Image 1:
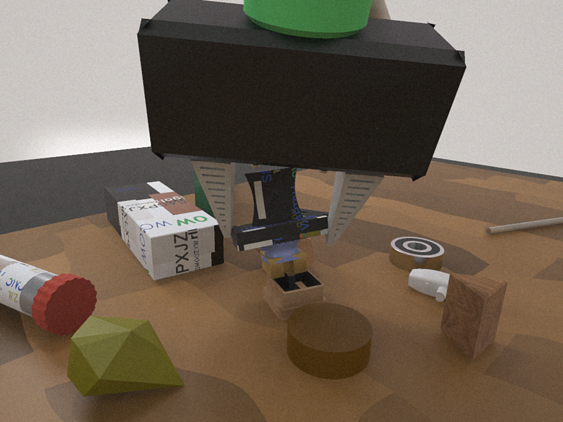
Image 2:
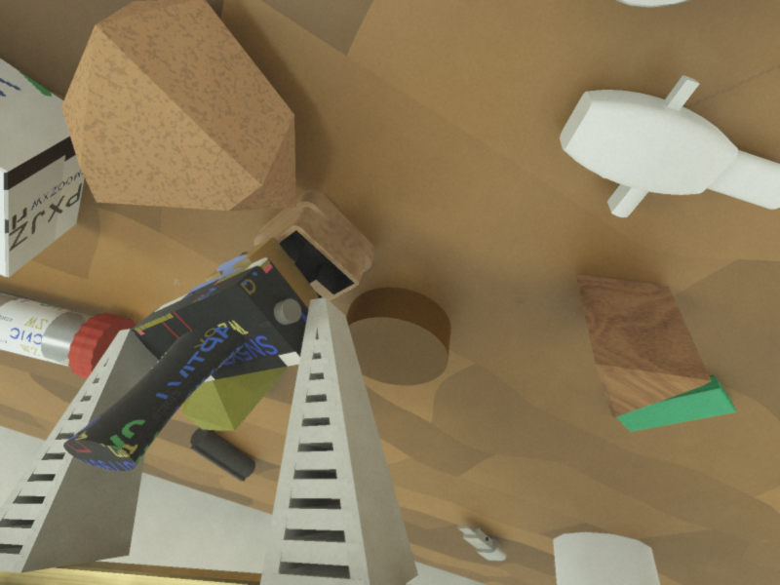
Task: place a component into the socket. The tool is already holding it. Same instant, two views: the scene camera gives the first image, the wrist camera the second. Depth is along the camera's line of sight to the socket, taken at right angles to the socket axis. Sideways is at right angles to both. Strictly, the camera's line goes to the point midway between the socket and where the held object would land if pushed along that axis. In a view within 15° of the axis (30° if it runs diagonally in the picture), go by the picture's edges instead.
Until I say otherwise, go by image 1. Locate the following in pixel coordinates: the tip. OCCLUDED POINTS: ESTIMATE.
[284, 270]
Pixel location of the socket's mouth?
[294, 278]
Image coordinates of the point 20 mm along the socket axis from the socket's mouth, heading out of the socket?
[295, 250]
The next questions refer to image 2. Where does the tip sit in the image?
[275, 276]
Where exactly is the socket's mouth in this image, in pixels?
[302, 273]
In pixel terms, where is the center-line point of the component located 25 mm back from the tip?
[224, 326]
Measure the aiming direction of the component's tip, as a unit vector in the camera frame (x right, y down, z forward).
[0.35, -0.61, 0.71]
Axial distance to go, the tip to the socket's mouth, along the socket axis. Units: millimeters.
4 mm
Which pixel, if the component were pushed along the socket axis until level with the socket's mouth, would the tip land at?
[279, 268]
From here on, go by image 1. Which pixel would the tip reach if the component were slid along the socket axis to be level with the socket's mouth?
[284, 275]
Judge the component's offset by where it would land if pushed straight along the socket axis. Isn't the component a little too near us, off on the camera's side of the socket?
No
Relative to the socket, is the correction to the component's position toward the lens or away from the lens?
Toward the lens
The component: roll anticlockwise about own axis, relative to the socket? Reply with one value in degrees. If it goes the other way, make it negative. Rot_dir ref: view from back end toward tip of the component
-7
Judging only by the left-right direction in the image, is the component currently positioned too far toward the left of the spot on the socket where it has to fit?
Yes
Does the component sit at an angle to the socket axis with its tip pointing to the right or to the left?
Right
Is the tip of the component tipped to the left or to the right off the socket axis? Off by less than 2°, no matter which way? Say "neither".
Right
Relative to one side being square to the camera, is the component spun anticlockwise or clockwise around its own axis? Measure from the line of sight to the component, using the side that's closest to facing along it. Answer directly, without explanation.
Anticlockwise
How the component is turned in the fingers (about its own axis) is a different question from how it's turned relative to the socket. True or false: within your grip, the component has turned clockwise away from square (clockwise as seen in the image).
False
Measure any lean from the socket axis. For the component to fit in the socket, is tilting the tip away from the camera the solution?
Yes
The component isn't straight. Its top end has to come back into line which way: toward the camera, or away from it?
toward
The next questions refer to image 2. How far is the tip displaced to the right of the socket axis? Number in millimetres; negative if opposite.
-7
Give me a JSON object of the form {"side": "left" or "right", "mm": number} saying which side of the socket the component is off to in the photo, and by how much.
{"side": "left", "mm": 7}
